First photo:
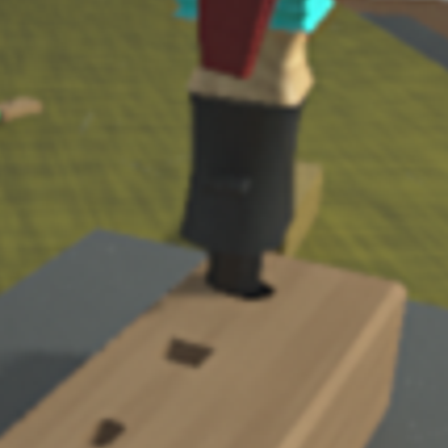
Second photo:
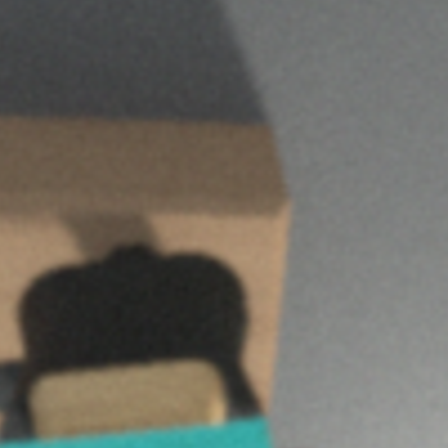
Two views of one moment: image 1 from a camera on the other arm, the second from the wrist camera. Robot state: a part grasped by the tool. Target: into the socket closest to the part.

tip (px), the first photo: (233, 284)
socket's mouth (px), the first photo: (247, 289)
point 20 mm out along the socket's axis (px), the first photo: (256, 189)
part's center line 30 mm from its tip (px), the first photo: (246, 133)
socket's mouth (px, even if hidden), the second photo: (131, 291)
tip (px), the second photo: (133, 273)
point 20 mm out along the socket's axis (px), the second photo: (131, 370)
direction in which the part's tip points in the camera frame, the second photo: [0.00, -0.48, 0.88]
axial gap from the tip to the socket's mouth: 0.1 mm
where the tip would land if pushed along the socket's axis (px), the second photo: (133, 273)
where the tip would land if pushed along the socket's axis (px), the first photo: (233, 285)
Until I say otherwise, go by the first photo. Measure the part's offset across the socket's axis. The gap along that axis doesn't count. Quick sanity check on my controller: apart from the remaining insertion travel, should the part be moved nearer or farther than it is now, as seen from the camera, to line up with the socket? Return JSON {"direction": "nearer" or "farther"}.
{"direction": "nearer"}
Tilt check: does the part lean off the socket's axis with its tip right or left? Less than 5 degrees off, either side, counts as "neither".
neither
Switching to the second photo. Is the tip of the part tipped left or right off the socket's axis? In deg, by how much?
0 degrees
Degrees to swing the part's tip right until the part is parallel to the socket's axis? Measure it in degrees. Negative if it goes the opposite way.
0
